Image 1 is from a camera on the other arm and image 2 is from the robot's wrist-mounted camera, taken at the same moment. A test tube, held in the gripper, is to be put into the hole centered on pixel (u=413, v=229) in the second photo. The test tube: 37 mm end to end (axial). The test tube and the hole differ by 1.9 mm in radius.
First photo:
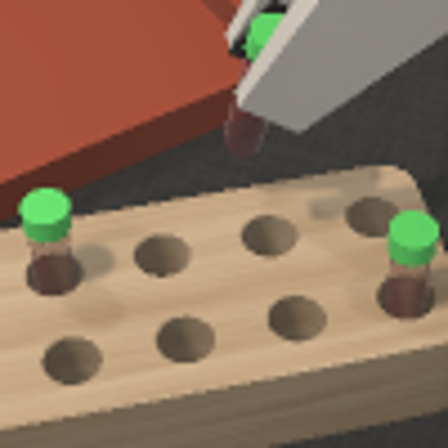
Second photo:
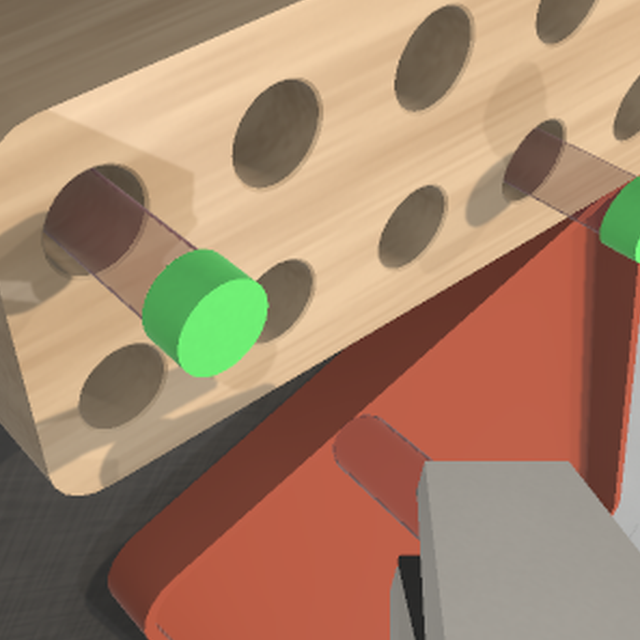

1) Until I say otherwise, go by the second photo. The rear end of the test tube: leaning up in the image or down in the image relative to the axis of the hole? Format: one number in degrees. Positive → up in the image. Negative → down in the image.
0.7

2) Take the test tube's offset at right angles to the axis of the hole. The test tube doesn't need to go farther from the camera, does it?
Yes, it does.

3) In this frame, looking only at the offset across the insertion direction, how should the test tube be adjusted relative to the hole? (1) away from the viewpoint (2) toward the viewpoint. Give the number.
1

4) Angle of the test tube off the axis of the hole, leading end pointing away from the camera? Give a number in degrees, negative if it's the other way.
13.5
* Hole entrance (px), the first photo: [162, 254]
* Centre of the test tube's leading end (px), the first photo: [241, 142]
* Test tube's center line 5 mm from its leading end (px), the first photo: [245, 128]
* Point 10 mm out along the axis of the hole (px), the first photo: [160, 222]
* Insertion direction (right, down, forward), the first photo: [-0.01, 0.67, 0.74]
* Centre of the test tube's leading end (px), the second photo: [357, 439]
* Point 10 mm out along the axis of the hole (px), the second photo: [469, 264]
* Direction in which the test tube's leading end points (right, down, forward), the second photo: [-0.42, -0.51, 0.75]
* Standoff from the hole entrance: 13.4 mm
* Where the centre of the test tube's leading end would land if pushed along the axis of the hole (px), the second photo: [290, 384]
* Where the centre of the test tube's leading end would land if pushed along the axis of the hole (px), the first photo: [241, 185]

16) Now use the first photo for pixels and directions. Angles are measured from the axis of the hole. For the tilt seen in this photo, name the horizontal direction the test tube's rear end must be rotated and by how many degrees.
Left, 10.0°
